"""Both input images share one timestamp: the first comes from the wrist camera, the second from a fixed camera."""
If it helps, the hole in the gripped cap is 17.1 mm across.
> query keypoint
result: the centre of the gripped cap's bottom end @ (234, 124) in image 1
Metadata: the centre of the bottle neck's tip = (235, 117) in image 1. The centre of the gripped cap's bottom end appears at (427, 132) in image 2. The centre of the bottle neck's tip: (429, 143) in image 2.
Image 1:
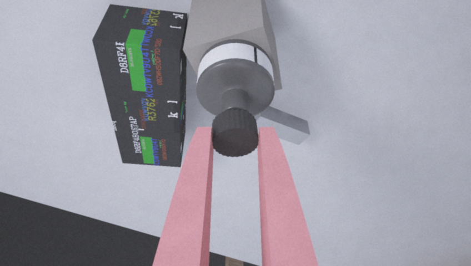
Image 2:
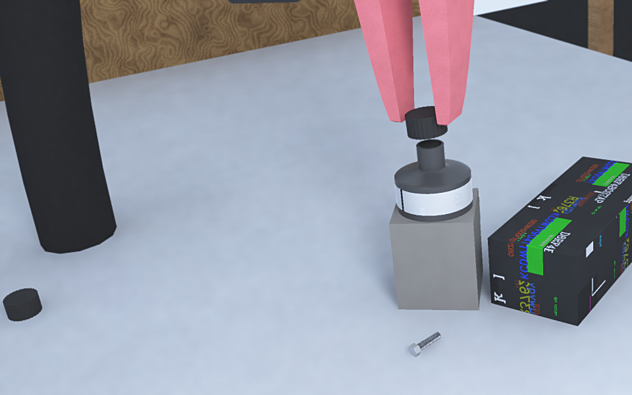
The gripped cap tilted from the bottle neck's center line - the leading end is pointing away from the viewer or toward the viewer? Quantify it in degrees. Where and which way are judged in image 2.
1° toward
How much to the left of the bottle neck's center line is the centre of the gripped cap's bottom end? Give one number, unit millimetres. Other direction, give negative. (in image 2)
0.8
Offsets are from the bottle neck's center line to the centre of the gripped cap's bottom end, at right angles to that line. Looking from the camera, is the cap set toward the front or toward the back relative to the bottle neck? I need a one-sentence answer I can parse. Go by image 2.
It is set toward the front.
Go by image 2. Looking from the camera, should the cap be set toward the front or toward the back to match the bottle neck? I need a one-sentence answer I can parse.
It should be set toward the back.
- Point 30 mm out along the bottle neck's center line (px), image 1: (235, 163)
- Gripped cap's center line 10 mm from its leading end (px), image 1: (235, 139)
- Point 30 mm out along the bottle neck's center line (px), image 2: (425, 93)
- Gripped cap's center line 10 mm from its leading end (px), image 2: (425, 116)
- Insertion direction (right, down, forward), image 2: [0.13, 0.91, 0.40]
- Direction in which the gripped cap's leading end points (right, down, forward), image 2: [0.18, 0.91, 0.37]
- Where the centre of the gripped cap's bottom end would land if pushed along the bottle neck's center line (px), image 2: (428, 145)
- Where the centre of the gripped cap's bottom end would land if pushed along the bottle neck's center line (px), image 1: (234, 113)
